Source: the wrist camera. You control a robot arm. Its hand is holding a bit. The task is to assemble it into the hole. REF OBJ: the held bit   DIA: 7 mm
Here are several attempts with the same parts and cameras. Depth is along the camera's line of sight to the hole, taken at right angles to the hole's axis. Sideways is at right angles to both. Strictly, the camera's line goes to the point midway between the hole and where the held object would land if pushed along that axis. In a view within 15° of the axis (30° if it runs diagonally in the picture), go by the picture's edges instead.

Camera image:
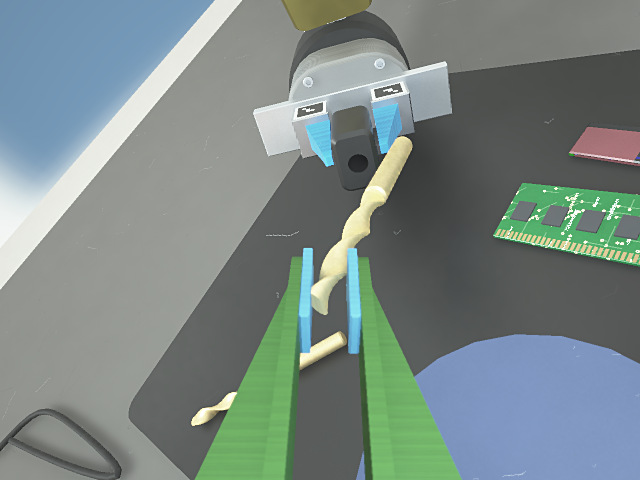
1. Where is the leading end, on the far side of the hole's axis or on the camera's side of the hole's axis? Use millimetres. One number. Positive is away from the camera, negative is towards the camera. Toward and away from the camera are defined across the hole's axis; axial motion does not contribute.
-4.9
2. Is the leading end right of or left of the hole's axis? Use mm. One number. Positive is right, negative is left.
17.7
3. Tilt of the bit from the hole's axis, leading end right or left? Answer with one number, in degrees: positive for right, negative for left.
18
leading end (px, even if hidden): [403, 145]

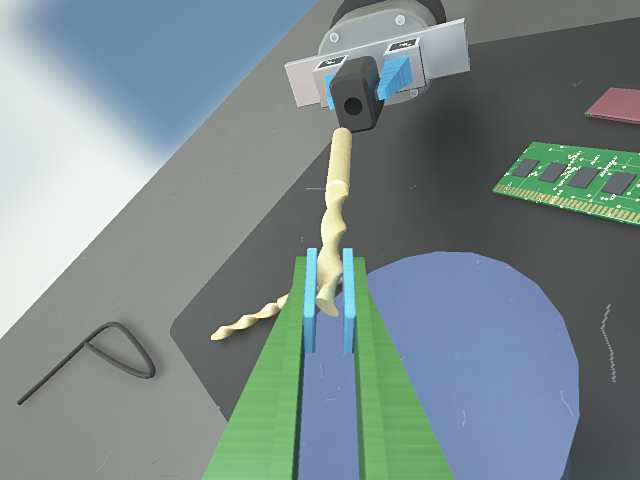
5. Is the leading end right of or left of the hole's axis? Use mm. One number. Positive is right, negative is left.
1.5
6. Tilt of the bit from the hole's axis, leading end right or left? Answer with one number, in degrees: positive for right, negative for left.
-9
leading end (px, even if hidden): [342, 135]

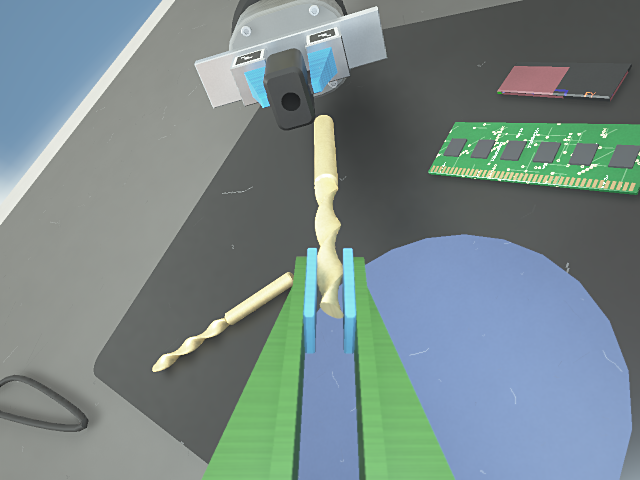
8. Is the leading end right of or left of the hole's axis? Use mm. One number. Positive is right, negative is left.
12.1
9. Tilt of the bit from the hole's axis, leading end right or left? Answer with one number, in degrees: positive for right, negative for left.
2
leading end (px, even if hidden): [323, 122]

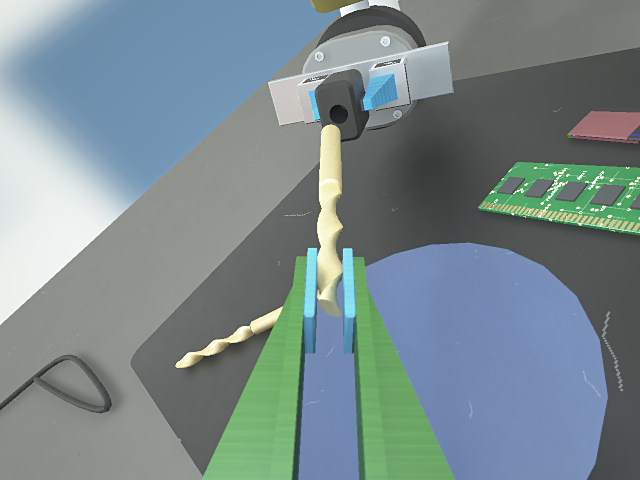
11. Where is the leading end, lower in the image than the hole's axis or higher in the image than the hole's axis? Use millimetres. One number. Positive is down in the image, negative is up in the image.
1.4
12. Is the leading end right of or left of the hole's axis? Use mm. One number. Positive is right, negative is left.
1.0
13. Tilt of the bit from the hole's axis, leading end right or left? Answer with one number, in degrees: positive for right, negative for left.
-11
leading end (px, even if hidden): [330, 132]

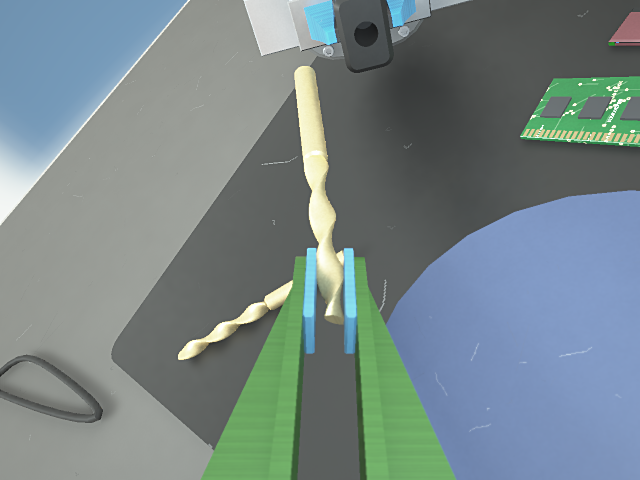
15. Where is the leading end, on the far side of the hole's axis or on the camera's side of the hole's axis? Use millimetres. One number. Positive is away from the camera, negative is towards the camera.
11.5
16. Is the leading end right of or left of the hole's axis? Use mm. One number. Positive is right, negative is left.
-20.3
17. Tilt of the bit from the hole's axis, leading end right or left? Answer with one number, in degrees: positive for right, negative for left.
-6
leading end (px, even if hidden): [304, 73]

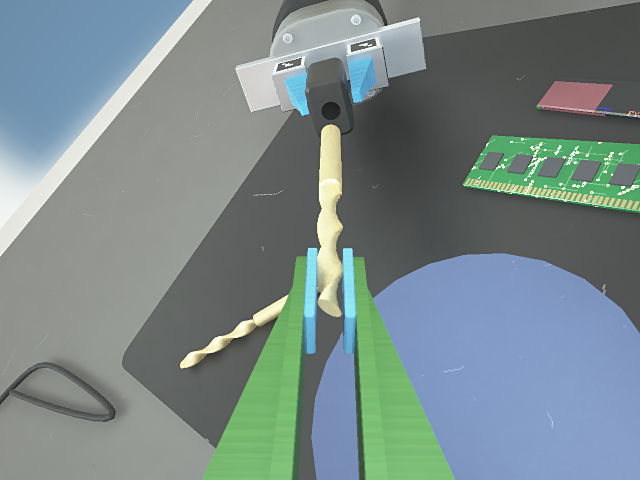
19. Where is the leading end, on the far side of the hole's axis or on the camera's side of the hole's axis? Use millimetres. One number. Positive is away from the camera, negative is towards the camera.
0.0
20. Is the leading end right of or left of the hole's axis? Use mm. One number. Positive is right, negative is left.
0.0
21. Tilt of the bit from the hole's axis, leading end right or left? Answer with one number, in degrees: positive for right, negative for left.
0
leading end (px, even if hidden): [330, 132]

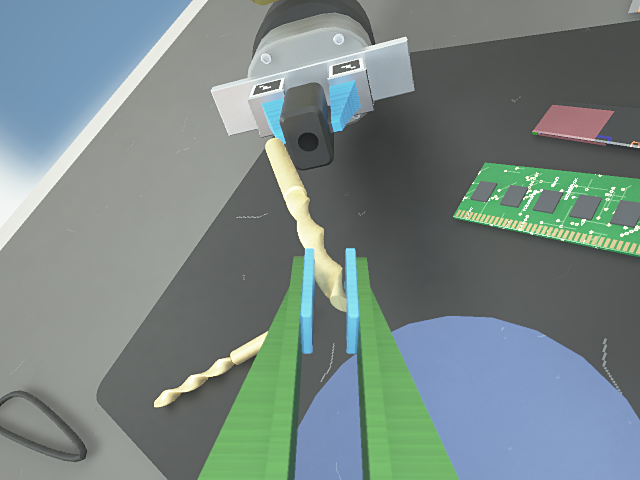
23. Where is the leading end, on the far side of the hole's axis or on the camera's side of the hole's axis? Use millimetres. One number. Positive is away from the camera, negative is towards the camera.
3.3
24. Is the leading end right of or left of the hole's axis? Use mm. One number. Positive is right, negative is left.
-12.1
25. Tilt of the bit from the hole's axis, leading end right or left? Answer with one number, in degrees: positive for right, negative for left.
-14
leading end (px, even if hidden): [274, 146]

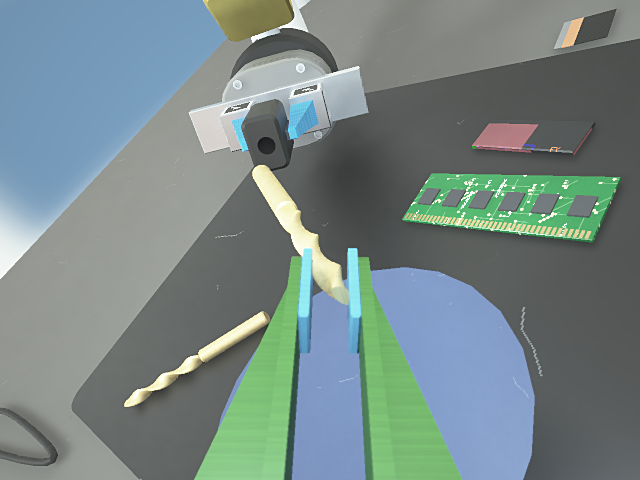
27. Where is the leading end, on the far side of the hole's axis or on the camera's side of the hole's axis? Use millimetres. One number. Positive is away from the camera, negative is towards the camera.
1.4
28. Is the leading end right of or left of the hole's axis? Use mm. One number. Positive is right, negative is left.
1.6
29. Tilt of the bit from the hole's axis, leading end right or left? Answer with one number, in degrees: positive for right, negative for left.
-16
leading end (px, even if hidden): [261, 173]
